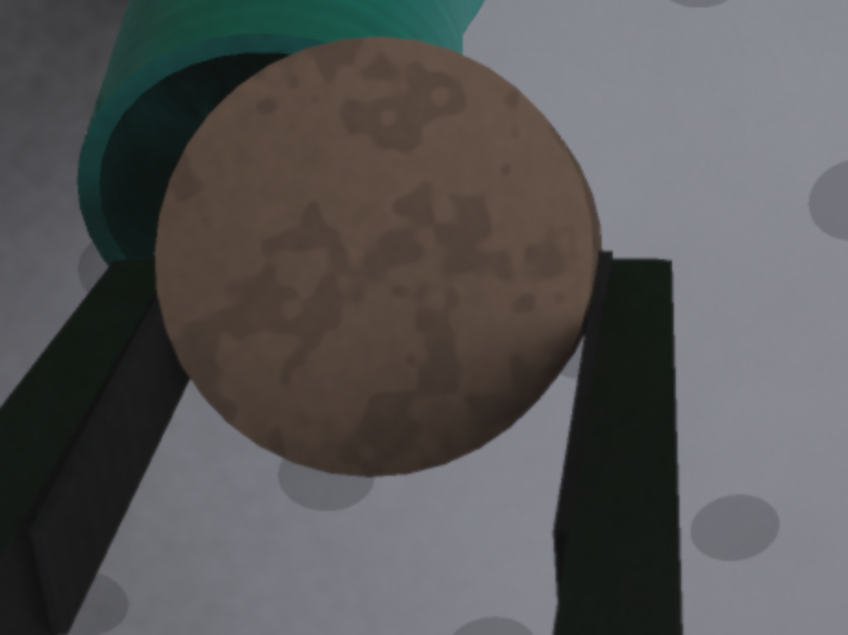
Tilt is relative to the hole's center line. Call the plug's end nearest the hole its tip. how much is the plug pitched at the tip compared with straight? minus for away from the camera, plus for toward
-35°

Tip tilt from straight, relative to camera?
35° away from the camera.

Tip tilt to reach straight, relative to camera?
35° toward the camera.

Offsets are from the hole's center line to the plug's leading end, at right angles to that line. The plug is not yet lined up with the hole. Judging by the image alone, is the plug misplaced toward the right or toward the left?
Toward the right

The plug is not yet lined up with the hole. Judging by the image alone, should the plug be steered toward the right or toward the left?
Toward the left

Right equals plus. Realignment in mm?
-14.2 mm

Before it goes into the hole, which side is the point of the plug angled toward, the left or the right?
It's angled toward the right.

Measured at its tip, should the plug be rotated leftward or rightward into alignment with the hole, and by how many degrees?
Leftward, 13°

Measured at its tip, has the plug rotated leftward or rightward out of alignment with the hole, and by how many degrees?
Rightward, 13°
